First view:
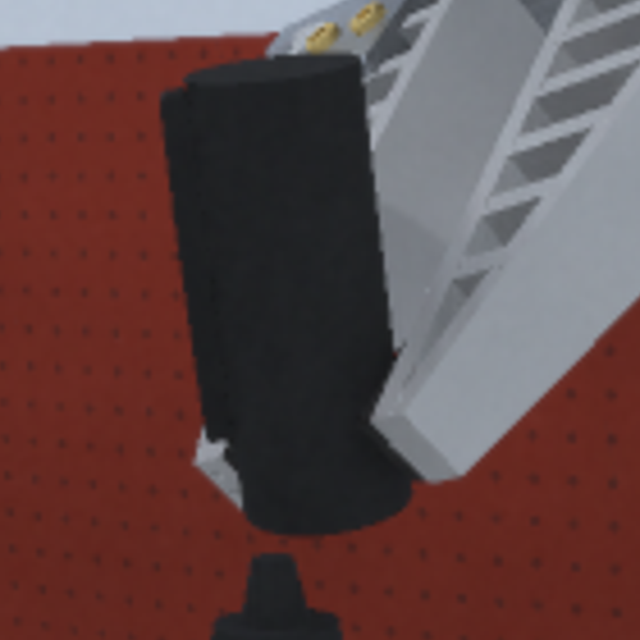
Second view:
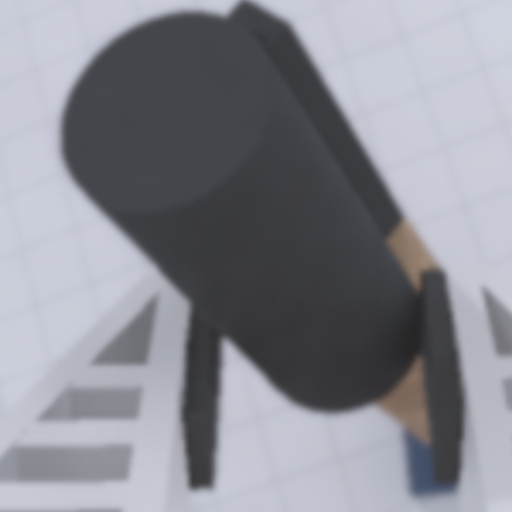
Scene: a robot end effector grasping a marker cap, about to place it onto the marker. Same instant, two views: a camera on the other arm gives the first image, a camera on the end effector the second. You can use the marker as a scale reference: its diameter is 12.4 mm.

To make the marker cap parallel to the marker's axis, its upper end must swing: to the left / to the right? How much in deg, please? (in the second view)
4° right
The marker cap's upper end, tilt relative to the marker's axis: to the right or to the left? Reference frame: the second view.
left
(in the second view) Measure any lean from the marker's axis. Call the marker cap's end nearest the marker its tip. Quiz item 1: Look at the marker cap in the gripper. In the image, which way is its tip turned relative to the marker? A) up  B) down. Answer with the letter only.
B
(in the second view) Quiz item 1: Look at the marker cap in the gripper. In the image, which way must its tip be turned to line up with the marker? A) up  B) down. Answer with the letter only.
A
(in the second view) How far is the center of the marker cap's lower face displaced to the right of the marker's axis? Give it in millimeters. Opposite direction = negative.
+5.3
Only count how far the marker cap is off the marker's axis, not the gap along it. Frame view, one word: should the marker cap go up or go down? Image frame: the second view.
up
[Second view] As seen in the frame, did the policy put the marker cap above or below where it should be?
Below
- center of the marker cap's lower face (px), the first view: [328, 505]
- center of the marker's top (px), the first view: [272, 557]
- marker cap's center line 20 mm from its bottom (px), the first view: [299, 292]
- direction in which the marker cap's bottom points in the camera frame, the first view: [0.07, 0.98, 0.21]
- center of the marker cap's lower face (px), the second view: [342, 332]
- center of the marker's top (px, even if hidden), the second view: [292, 225]
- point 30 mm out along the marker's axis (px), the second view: [186, 118]
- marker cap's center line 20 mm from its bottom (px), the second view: [265, 236]
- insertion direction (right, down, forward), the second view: [0.24, 0.21, 0.95]
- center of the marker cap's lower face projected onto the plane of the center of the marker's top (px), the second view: [348, 338]
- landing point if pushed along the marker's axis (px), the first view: [330, 531]
